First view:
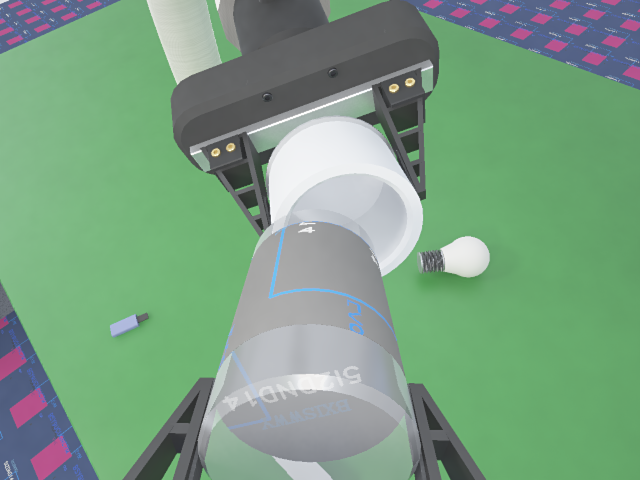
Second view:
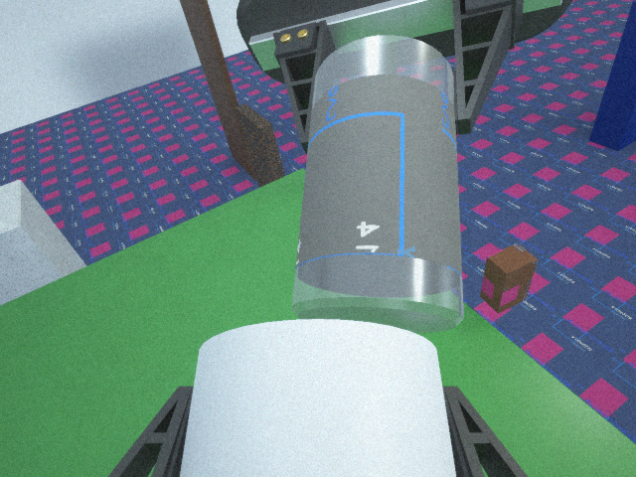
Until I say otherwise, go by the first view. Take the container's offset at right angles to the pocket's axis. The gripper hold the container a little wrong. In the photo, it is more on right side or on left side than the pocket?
Left side
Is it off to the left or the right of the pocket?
left
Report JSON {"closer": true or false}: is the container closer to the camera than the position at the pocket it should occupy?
{"closer": false}
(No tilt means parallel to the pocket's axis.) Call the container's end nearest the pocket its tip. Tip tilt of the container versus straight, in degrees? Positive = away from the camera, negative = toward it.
+11°
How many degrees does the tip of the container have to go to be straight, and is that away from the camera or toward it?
11°, toward the camera
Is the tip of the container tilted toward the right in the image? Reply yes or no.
yes
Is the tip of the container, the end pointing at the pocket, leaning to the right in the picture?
Yes
